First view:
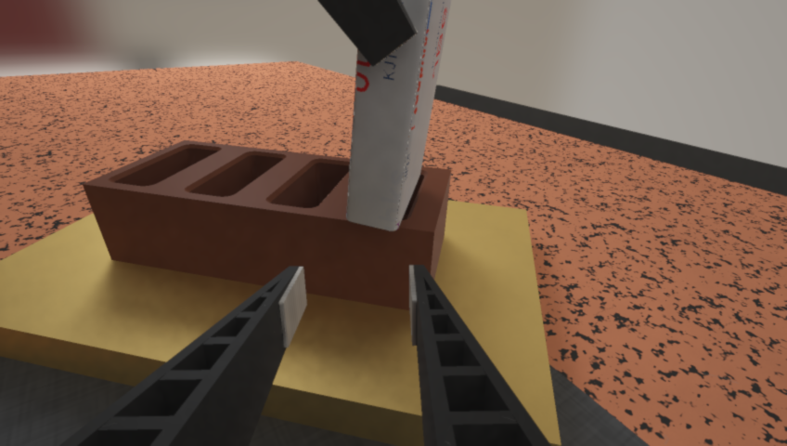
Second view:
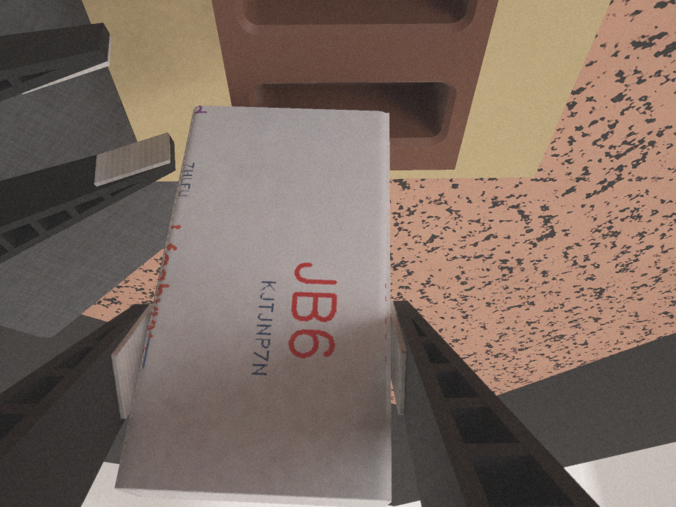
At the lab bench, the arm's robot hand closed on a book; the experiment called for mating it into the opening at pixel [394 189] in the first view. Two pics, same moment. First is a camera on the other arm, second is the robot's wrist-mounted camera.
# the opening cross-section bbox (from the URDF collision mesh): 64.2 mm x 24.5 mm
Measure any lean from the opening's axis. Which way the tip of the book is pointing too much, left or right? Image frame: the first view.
It points too much to the left.
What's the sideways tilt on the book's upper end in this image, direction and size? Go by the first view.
Right, 5°
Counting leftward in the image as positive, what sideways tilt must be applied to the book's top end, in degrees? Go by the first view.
5°
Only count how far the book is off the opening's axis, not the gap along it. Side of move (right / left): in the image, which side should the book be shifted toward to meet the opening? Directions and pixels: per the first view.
Right
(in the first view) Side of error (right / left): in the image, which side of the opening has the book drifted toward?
Left
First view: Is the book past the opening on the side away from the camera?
No
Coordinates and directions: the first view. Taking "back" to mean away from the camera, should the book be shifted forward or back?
back
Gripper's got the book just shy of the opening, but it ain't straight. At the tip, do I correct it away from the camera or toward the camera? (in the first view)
Toward
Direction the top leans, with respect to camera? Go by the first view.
Toward the camera.
